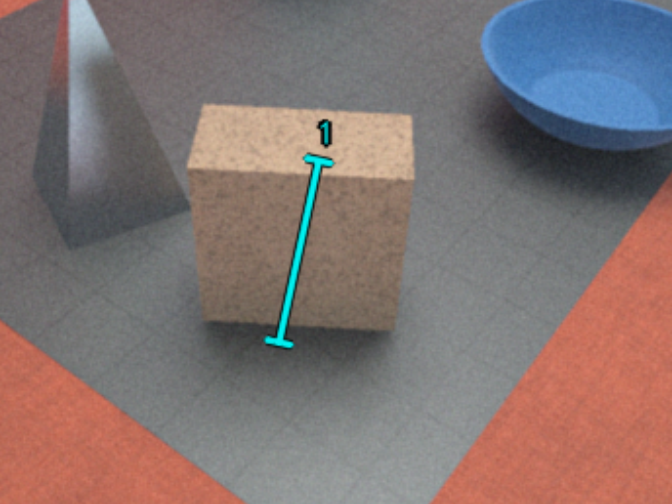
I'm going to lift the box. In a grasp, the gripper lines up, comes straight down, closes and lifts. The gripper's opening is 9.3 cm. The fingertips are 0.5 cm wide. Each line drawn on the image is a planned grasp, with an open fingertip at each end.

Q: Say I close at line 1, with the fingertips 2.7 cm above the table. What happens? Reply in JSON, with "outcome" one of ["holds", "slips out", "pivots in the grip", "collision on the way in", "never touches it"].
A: {"outcome": "holds"}
